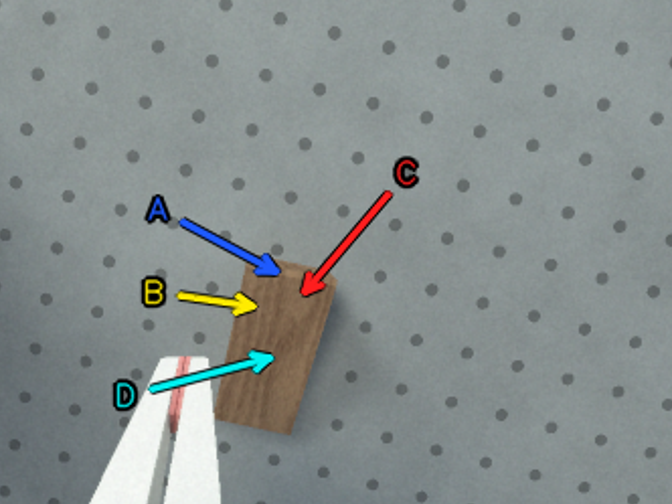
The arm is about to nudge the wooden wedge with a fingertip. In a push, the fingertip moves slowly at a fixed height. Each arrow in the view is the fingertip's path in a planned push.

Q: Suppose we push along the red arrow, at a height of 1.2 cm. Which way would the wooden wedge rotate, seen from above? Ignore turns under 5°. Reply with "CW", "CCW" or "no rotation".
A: no rotation
